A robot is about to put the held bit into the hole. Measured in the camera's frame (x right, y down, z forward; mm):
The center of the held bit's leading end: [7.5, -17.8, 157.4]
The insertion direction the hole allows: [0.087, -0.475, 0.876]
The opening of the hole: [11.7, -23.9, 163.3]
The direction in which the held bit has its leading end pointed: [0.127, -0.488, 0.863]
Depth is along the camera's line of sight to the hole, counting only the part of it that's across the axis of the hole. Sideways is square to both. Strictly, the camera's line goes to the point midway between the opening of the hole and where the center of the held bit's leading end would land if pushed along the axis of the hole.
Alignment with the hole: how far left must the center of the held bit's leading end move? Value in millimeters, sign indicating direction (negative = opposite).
-3

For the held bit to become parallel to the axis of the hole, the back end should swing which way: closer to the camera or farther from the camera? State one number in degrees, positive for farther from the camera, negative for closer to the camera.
-1.2

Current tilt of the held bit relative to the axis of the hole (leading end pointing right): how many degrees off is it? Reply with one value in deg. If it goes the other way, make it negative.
2.2

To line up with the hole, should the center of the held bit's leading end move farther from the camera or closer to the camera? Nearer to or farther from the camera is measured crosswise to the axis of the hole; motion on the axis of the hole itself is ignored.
closer
